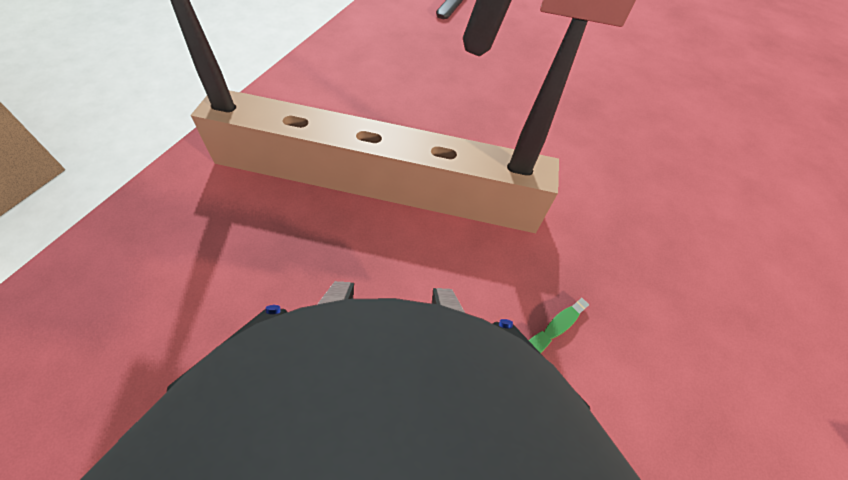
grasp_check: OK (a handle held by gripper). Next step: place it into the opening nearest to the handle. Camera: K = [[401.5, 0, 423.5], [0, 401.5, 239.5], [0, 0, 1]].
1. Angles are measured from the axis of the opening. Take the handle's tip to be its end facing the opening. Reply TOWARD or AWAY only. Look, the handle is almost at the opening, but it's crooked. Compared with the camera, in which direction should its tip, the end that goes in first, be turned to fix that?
AWAY

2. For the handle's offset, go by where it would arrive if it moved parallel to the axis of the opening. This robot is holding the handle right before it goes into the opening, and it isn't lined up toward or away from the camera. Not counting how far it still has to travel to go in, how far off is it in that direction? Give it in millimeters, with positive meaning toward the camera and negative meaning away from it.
-4 mm

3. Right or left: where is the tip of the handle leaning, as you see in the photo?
left

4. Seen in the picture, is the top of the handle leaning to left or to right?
right

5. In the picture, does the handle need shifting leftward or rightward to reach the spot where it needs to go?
It needs shifting leftward.

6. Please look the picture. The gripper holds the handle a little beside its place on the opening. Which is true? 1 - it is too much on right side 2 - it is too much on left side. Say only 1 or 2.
1

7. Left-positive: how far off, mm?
-5 mm
